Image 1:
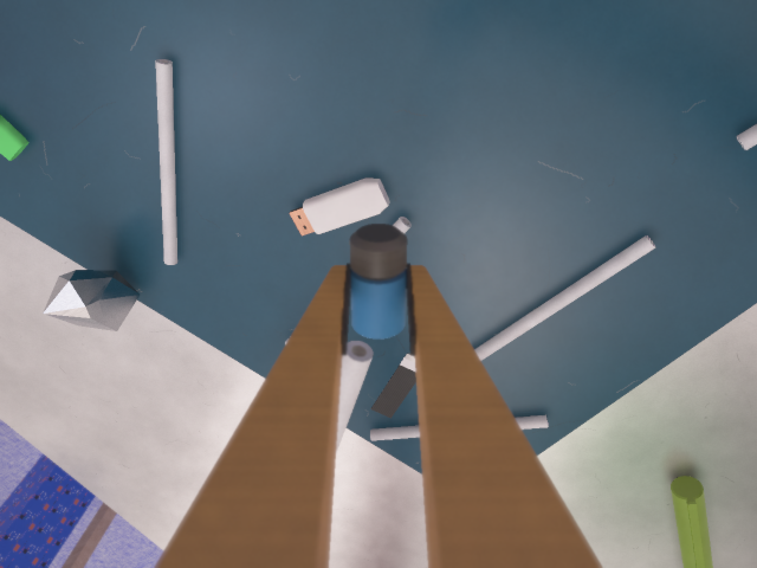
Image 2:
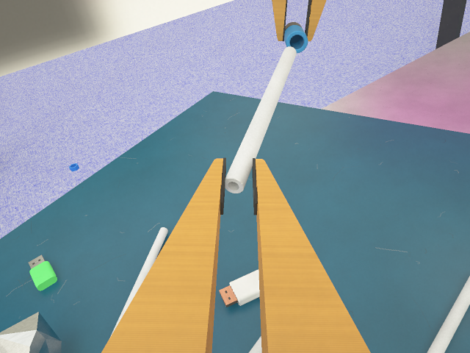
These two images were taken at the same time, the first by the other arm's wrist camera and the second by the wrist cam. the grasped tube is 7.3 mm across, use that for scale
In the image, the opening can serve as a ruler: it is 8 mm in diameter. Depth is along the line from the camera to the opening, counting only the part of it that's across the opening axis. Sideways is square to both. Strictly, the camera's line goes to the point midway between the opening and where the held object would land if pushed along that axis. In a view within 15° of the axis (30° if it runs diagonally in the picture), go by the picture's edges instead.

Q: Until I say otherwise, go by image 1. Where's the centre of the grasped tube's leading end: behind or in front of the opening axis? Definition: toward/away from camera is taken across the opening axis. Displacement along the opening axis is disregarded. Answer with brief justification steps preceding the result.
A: Image 1: tip at (359, 351), opening at (378, 324)
Image 2: tip at (289, 53), opening at (297, 42)
Let g be the gap along the axis, d the offset away from image 1's camera, and s the offset to the right in image 1
s ≈ -4.8 mm
In image 1 it looks 6.6 mm out along the axis: 0.83 g - 0.56 d - 0.01 s = 6.6
In image 2 it looks 3.2 mm out along the axis: 0.29 g + 0.83 d + 0.48 s = 3.2
Solving: g = 10.0 mm, d = 3.1 mm
Answer: Behind
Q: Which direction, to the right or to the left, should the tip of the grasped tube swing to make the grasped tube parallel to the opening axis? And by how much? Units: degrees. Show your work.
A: Tip at (359, 351)
10 mm back along its center line: (349, 377)
If it were straight, that would be at (359, 382)
The difference has a component of 10.1 px to the left
At about 3.87 px/mm, that's 10.1 / 3.87 = 2.6 mm
Its back end leans asin(2.6 / 10) = 15° that way, so its tip points to the right
Answer: Left, 15 degrees
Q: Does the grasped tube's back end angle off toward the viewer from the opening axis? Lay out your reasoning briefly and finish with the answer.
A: Tip at (359, 351)
10 mm back along its center line: (349, 377)
If it were straight, that would be at (359, 382)
The difference has a component of 3.4 px away from the viewer
At about 2.5 px/mm, that's 3.4 / 2.5 = 1.4 mm
Its back end leans asin(1.4 / 10) = 8° that way, so its tip points toward the viewer
Answer: No
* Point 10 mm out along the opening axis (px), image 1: (378, 358)
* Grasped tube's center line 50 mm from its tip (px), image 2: (270, 97)
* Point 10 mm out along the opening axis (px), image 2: (299, 47)
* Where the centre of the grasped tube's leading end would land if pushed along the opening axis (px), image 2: (288, 47)
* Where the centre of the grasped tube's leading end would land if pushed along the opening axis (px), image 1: (358, 317)
